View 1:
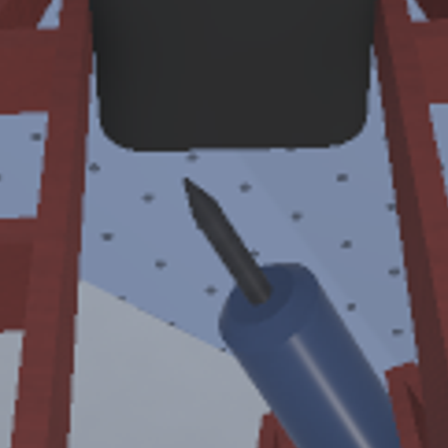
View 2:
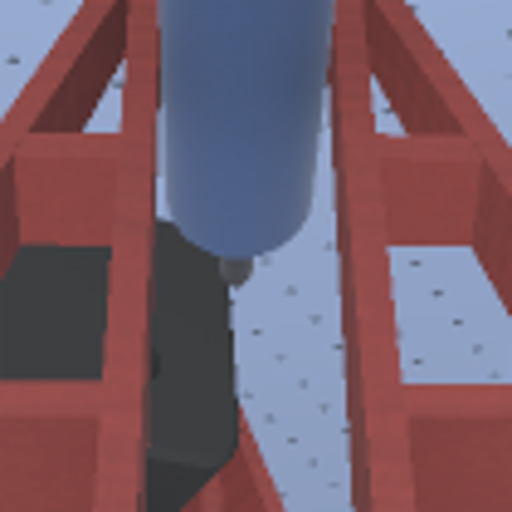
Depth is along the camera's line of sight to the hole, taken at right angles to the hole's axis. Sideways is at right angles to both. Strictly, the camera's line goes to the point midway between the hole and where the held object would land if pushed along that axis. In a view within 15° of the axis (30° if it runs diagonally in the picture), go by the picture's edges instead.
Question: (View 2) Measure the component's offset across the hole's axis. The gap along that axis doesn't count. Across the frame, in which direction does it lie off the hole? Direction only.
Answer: right
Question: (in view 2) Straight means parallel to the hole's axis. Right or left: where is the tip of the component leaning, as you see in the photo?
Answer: right
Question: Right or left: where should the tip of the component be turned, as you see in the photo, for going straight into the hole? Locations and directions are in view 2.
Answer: left
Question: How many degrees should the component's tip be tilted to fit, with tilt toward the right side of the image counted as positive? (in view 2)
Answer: -14.6°
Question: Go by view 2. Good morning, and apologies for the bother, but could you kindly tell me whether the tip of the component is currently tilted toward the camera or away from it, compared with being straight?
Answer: Away
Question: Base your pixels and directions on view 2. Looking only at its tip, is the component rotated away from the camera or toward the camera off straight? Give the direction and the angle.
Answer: Away from the camera, 23.8°
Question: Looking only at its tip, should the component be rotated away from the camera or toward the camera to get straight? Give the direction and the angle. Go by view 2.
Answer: Toward the camera, 23.8°
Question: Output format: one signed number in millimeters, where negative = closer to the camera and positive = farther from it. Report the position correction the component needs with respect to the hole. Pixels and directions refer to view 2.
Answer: -1.6
